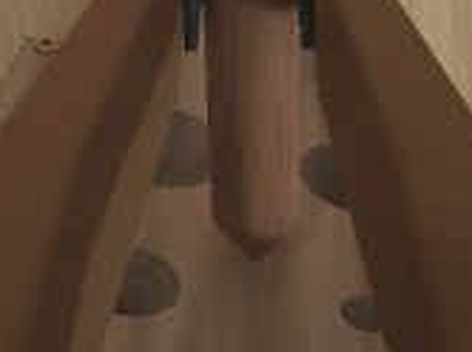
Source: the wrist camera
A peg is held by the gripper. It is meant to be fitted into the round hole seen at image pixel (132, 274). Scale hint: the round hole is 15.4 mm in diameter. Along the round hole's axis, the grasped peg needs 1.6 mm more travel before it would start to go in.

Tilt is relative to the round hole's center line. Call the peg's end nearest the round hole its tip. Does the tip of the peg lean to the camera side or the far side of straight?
It leans to the far side, by 4°.
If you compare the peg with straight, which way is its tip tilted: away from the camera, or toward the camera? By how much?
Away from the camera, 4 degrees
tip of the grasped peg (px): (256, 253)
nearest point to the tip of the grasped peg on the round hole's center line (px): (133, 265)
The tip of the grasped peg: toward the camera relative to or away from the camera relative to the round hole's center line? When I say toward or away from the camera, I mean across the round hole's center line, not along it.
away
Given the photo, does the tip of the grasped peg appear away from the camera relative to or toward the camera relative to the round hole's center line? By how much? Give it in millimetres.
away, 8 mm
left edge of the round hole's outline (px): (83, 265)
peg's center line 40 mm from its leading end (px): (251, 34)
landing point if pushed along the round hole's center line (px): (255, 262)
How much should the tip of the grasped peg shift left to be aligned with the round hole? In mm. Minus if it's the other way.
19
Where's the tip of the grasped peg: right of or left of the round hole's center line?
right
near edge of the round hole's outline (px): (124, 308)
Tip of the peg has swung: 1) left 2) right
2
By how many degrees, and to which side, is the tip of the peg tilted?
10° to the right
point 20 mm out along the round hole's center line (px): (148, 161)
